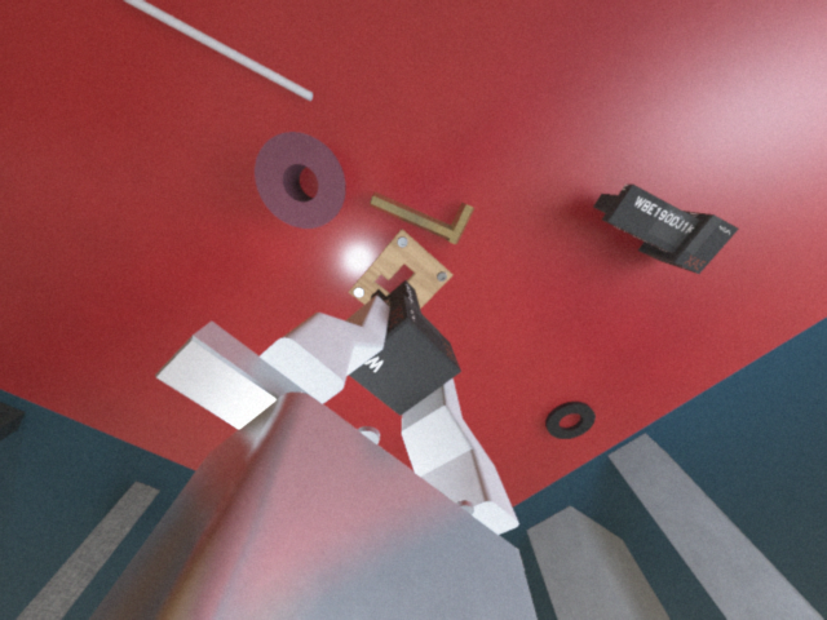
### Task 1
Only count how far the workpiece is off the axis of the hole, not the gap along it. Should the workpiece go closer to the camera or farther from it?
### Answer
Closer

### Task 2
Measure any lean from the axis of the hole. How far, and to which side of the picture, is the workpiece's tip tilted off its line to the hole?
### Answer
3° to the left

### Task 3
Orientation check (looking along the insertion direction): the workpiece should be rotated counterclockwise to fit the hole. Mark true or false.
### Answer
True

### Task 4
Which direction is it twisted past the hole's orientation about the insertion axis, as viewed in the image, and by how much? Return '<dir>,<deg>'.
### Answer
clockwise,8
